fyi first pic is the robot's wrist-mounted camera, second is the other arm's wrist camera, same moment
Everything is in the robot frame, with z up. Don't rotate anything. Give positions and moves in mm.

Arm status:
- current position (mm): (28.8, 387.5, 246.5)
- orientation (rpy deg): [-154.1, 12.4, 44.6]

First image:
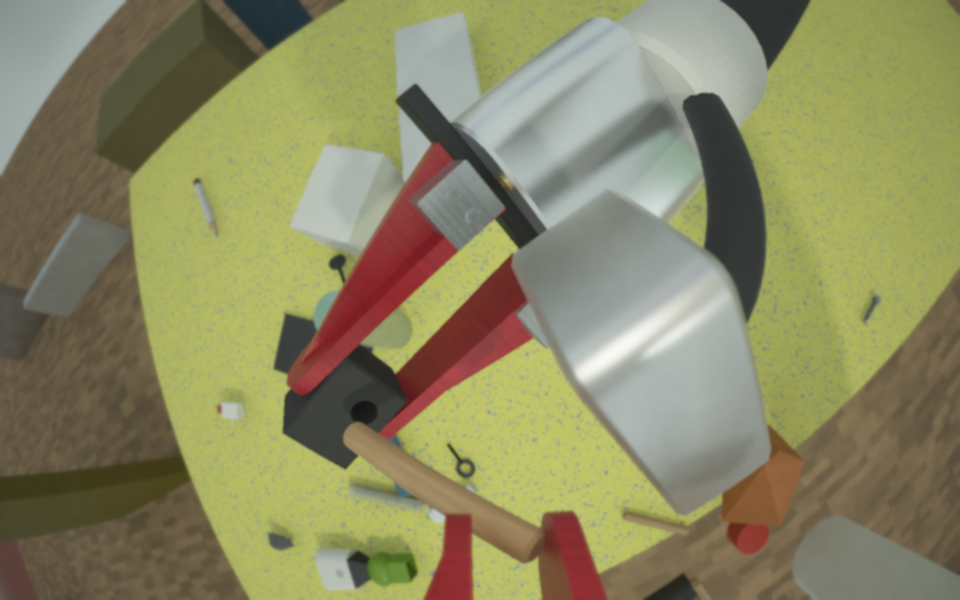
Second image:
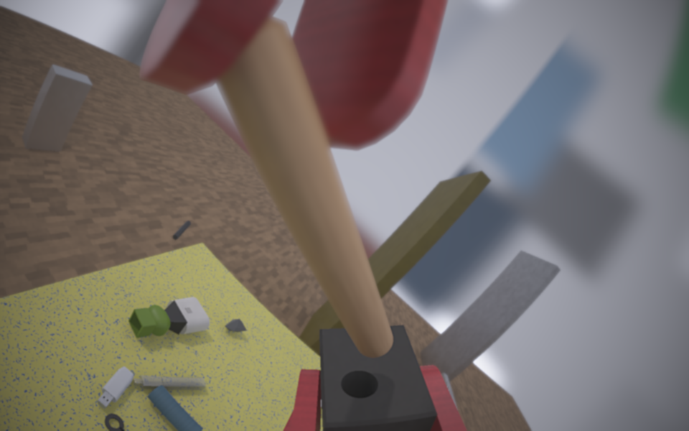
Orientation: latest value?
[-154.1, 12.4, 44.6]
